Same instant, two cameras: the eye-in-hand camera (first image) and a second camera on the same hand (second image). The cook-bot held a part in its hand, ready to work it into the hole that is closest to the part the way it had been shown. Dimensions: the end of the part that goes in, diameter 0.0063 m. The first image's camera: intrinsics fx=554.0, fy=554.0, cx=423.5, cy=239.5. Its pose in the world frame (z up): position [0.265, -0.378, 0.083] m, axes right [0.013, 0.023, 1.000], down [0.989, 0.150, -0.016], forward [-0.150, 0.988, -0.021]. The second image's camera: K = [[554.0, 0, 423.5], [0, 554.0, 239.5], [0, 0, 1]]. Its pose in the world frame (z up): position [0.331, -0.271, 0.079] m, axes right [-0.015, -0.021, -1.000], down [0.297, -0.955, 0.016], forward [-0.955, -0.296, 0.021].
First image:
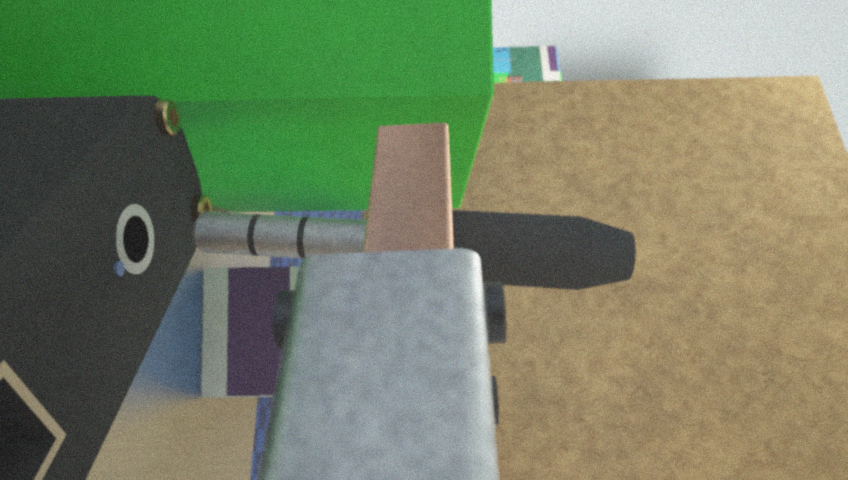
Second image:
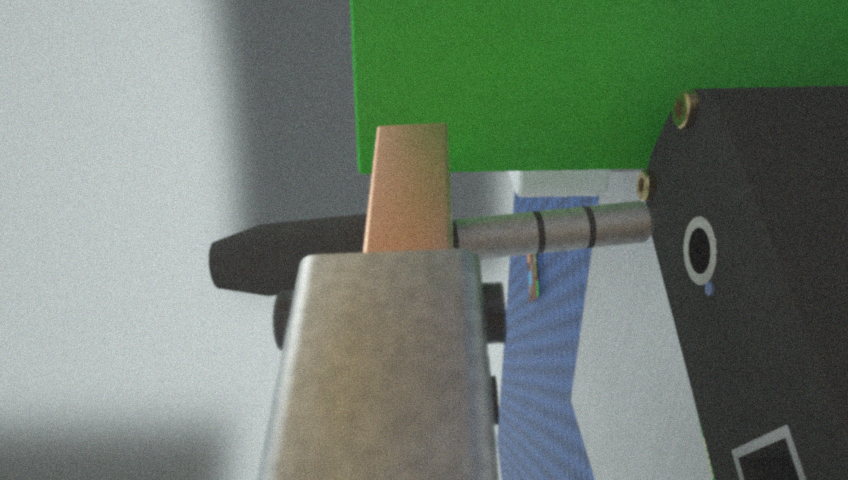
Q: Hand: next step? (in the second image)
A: Tilt the part's rear end 5° toward the top of the picture and 3° to the far side, pivoting on its tip. Move the part 4.6 mm toward the bottom of the picture. Then slide it straight in.
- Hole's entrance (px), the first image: [136, 239]
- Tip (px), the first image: [199, 231]
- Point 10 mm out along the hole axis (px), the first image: [203, 238]
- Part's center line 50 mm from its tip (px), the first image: [526, 250]
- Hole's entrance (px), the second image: [699, 250]
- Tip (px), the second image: [647, 220]
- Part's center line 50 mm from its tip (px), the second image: [315, 254]
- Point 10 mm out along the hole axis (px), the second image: [632, 251]
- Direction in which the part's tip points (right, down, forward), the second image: [0.99, -0.10, 0.04]
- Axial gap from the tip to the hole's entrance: 7.5 mm
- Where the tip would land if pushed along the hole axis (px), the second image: [697, 220]
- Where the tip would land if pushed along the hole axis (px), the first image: [151, 232]
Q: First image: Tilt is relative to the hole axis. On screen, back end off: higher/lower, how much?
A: Lower, 4°
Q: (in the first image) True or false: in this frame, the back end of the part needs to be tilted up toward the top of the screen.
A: True
